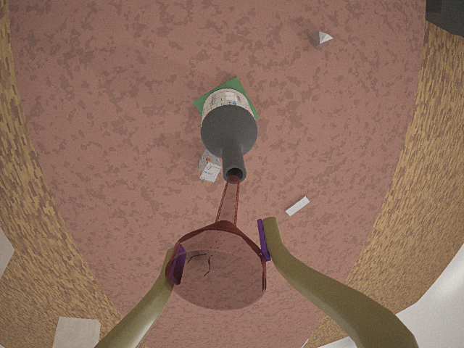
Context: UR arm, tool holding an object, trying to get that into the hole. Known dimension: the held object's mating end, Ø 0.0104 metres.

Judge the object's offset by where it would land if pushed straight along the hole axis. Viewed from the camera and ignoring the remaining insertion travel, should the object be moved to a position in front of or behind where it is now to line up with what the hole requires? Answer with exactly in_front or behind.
behind
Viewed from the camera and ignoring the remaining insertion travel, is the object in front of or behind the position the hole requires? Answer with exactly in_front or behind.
in_front
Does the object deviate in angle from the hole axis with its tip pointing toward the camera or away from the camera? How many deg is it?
Away, 9.0°
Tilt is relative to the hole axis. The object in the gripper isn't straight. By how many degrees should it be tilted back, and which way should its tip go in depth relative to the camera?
9.0°, tip toward the camera
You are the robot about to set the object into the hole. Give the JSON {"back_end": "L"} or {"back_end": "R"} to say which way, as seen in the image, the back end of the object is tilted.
{"back_end": "L"}
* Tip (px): (233, 180)
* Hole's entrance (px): (234, 174)
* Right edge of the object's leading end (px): (239, 180)
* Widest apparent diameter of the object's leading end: 13 px
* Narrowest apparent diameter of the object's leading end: 12 px
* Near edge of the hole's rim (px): (233, 167)
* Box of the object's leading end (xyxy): [226, 174, 239, 186]
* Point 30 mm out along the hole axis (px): (238, 205)
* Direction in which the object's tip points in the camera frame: [0.09, -0.45, 0.89]
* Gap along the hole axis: 9.8 mm
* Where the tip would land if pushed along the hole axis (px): (232, 172)
